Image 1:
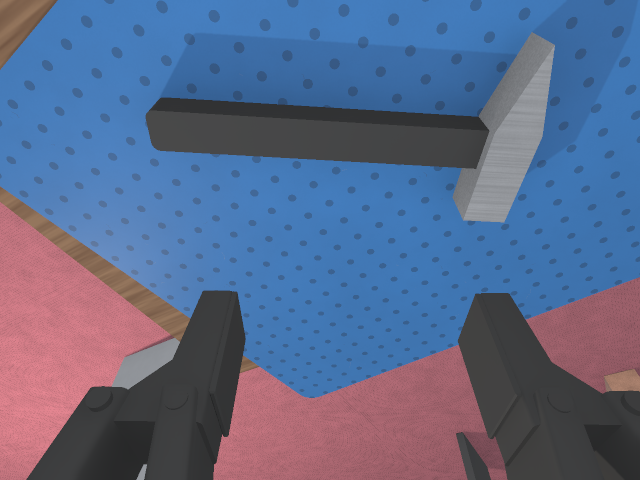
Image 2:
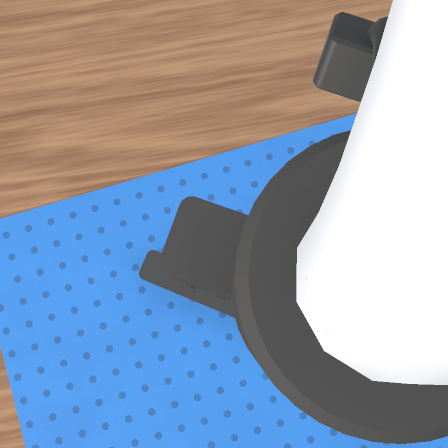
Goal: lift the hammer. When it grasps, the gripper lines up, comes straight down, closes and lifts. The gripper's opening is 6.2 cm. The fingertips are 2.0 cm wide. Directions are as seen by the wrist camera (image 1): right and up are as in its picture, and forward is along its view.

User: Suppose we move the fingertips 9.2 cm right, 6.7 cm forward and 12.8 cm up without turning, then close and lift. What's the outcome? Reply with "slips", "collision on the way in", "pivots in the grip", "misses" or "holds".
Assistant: misses

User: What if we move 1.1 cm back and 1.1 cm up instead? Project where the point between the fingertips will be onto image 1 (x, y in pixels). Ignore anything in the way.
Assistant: (357, 279)

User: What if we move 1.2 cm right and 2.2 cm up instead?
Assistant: (397, 237)
